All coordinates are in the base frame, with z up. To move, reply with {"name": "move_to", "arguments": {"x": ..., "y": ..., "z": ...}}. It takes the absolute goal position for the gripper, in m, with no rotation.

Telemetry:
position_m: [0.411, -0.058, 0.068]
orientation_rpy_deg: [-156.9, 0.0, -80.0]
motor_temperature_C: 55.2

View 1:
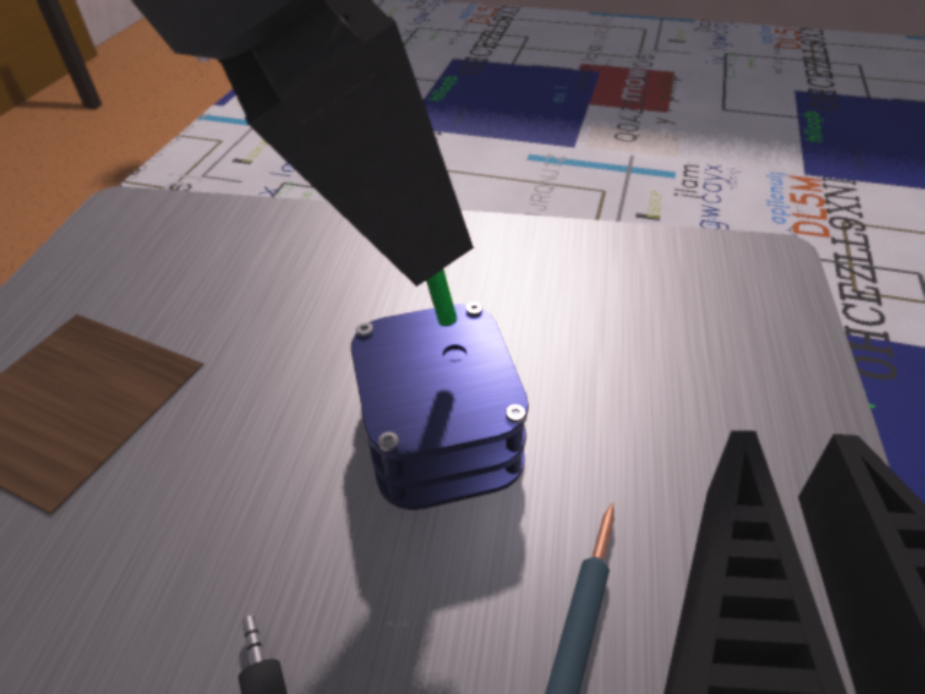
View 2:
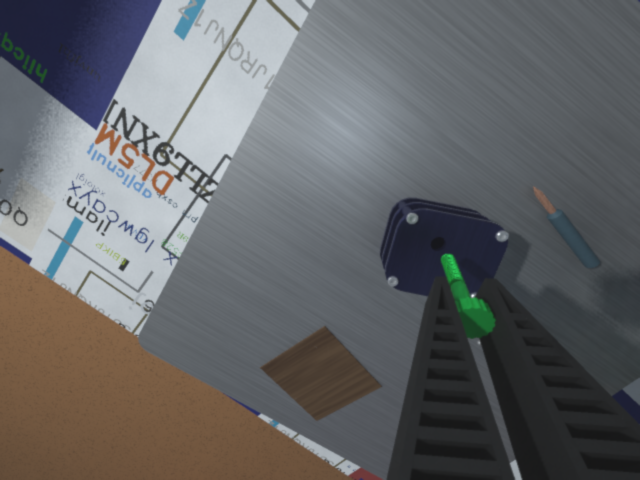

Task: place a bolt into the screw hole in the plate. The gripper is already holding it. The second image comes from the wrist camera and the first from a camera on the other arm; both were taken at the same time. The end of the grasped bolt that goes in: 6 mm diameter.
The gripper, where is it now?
[0.411, -0.058, 0.068]
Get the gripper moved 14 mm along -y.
{"name": "move_to", "arguments": {"x": 0.411, "y": -0.072, "z": 0.068}}
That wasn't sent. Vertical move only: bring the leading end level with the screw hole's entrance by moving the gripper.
{"name": "move_to", "arguments": {"x": 0.411, "y": -0.058, "z": 0.054}}
